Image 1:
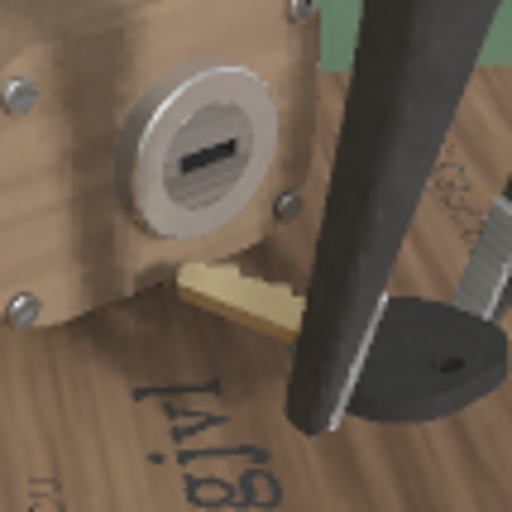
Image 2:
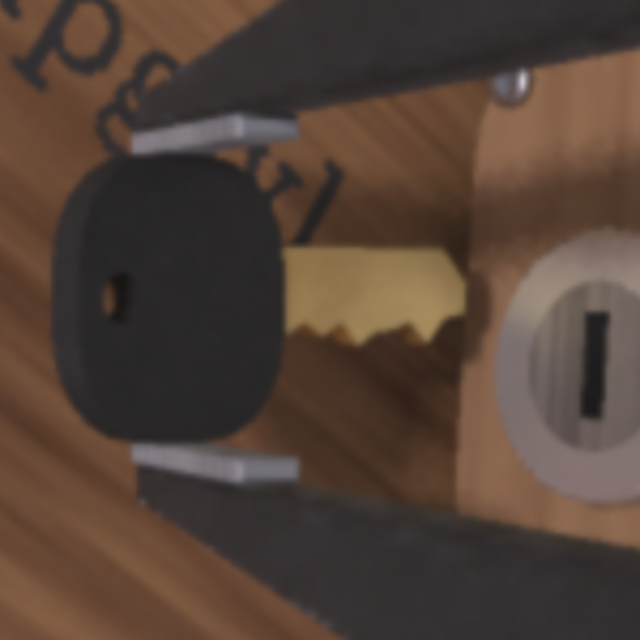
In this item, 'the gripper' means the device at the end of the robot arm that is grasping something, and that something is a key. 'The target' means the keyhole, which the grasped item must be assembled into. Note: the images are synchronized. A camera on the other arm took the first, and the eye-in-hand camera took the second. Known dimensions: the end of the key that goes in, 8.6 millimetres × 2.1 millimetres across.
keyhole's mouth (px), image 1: [208, 156]
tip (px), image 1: [186, 272]
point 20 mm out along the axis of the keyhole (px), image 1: [315, 222]
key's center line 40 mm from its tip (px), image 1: [428, 368]
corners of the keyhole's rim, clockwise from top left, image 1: [180, 157], [237, 136], [236, 155], [179, 175]
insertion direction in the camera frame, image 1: [-0.68, -0.46, 0.58]
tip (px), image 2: [455, 298]
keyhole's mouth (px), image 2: [594, 365]
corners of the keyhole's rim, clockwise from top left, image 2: [585, 311], [610, 311], [604, 420], [579, 418]
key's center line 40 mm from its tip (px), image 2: [133, 298]
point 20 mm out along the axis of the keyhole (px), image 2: [417, 347]
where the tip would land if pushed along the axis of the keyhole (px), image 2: [480, 301]
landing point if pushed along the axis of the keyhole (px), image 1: [171, 261]
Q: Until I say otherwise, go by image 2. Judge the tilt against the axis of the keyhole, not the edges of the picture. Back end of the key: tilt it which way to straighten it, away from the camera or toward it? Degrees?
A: Away from the camera, 8°
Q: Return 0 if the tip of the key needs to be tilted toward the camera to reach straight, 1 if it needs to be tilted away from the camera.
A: 0
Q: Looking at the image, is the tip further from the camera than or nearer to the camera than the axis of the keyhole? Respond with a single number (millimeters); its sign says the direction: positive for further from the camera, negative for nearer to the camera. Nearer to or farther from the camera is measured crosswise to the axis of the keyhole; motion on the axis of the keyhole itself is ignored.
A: 14
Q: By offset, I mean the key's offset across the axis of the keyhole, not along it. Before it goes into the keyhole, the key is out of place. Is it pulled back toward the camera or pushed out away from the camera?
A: Pushed out
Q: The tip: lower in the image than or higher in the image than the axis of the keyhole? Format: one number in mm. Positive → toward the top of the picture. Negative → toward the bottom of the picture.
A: 4
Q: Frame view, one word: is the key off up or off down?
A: up
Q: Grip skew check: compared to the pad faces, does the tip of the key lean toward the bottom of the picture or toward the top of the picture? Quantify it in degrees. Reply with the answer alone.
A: 0°
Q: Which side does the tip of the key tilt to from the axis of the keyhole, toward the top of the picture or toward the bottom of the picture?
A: up
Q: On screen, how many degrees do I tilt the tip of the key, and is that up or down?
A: 4°, down
